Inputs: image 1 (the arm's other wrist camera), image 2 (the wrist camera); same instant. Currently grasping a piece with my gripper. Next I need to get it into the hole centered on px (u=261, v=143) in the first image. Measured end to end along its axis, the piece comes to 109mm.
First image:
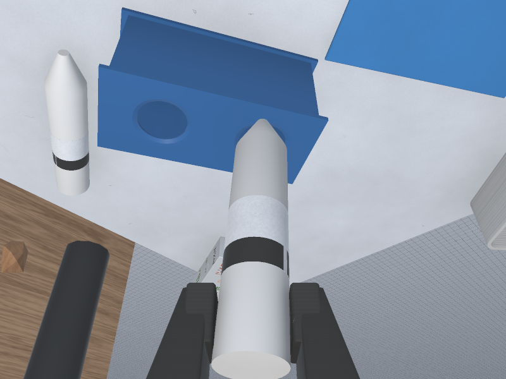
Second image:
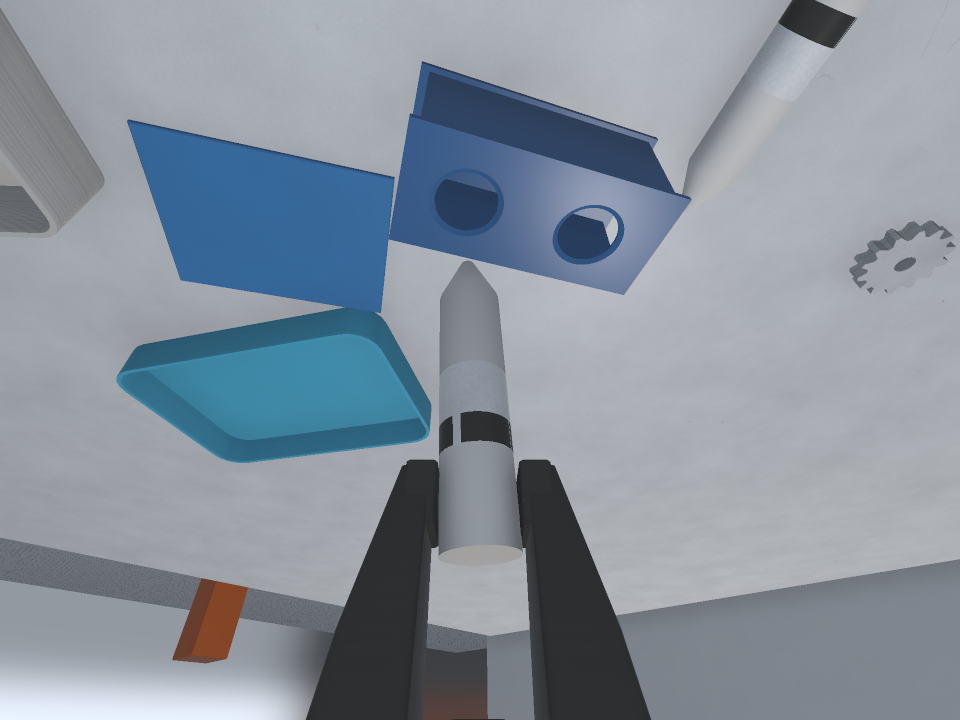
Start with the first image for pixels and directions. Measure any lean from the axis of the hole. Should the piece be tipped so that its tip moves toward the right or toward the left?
Its tip should move toward the left.
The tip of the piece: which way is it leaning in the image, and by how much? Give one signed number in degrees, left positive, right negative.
-2°
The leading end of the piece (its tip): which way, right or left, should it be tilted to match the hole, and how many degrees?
Left, 2°
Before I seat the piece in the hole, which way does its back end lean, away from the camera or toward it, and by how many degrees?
Toward the camera, by 4 degrees.
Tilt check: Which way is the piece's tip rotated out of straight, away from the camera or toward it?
The tip is rotated 4° away from the camera.
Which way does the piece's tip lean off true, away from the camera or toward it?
Away
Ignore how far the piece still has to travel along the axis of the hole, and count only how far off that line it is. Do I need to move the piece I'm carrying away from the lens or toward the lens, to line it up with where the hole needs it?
I need to move it away from the lens.
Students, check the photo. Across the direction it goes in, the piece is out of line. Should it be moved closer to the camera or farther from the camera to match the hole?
Farther
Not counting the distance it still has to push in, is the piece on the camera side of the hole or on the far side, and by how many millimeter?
On the camera side, 21.5 mm.
